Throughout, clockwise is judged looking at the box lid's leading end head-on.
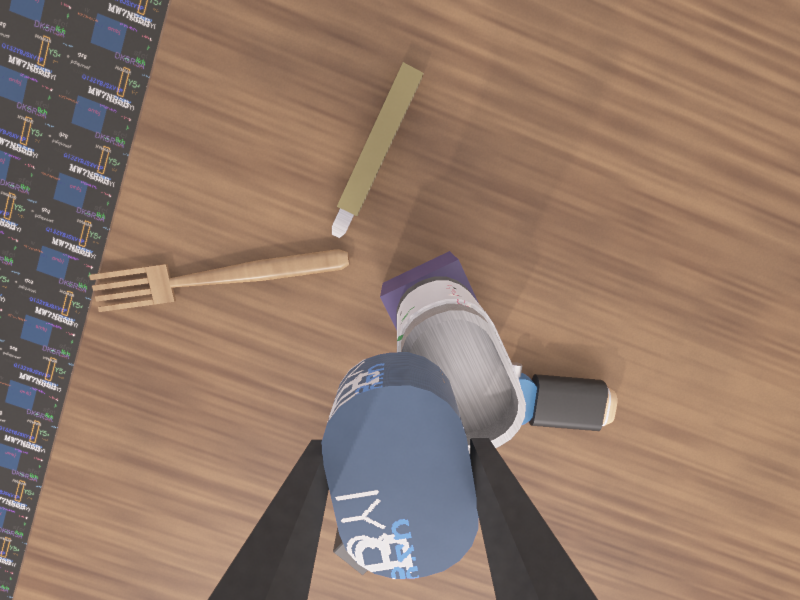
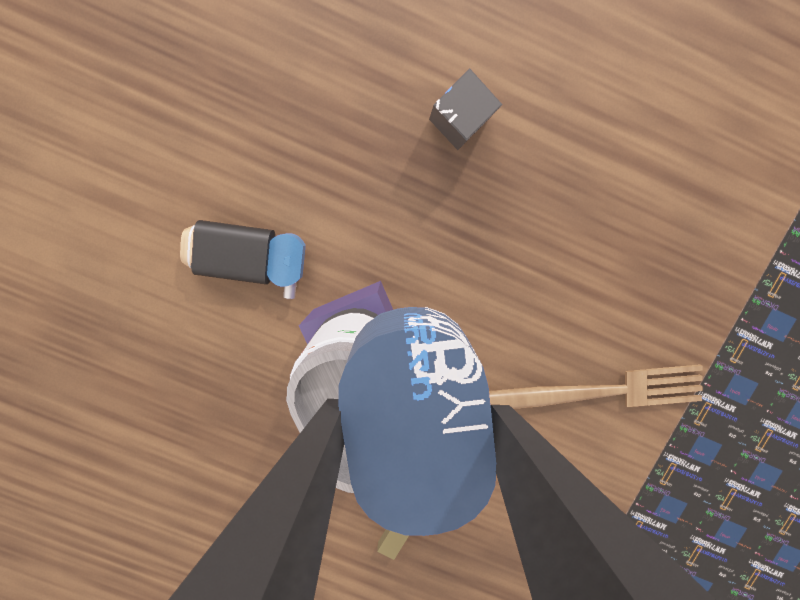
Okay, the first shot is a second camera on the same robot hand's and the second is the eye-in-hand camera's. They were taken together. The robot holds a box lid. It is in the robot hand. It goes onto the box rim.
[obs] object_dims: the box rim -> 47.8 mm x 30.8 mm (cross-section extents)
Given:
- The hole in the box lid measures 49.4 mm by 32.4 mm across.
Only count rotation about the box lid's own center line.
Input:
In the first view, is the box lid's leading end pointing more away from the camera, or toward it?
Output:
Away
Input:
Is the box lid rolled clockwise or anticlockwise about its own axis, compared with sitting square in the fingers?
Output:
Clockwise
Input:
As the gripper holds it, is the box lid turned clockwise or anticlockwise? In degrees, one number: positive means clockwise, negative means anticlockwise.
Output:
9
